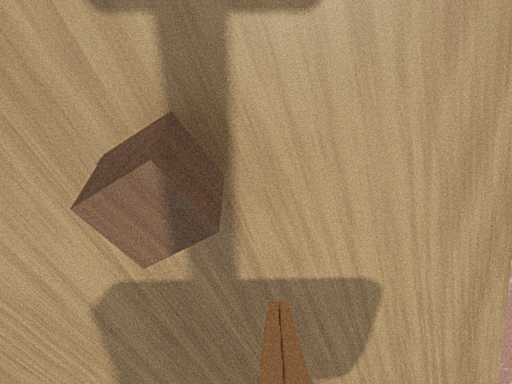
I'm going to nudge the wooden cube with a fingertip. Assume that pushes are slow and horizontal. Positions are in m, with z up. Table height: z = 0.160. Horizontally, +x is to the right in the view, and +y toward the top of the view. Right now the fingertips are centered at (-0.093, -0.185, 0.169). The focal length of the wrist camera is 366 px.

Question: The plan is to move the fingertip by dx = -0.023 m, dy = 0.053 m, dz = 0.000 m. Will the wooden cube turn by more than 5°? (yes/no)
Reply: yes

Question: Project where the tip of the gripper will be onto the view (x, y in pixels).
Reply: (193, 174)

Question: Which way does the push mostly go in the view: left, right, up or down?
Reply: up

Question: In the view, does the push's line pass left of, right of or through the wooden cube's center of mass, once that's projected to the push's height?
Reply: Right of it

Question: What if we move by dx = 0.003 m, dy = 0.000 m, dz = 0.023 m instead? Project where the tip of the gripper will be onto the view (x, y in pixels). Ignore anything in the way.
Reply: (294, 370)

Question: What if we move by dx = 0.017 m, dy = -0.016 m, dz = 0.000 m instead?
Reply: (324, 331)

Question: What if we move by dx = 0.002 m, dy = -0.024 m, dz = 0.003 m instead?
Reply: (280, 351)
